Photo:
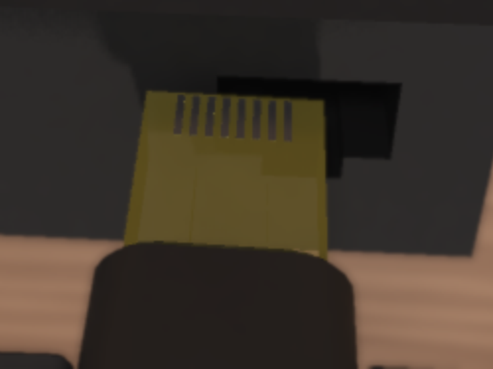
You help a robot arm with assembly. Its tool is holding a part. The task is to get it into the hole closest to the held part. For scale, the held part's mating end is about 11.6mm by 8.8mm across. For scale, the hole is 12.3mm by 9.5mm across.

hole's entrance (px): (306, 118)
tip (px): (233, 128)
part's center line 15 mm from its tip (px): (221, 322)
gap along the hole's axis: 1.6 mm
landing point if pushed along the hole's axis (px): (234, 111)
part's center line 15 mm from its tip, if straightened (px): (227, 323)
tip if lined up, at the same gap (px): (306, 136)
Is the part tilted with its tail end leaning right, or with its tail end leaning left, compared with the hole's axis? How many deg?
left, 1°
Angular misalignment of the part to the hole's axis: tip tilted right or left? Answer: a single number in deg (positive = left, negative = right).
-1
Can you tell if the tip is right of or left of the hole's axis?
left
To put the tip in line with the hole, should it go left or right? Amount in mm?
right, 4.9 mm
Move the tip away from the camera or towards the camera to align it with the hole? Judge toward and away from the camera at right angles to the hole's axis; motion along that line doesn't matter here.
away
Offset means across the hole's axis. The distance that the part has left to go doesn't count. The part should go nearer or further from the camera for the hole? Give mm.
Further, 0.6 mm.
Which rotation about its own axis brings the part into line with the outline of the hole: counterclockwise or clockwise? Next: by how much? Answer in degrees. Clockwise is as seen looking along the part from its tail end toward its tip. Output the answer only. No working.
0°
